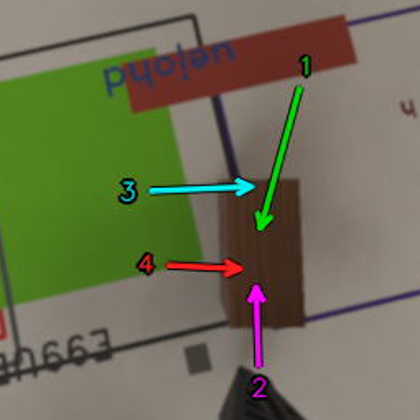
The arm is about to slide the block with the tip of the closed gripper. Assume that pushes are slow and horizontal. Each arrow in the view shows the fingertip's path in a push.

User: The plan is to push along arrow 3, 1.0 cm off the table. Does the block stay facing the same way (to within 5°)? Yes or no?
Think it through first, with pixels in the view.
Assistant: The push goes from [151, 190] to [251, 186].
In the view, it goes mostly right.
The center of mass is at [256, 245]. Projected to the push's height, it's at [252, 241].
The push's line passes above the center of mass.
Pushing right, above the center of mass, turns it clockwise.
Answer: No
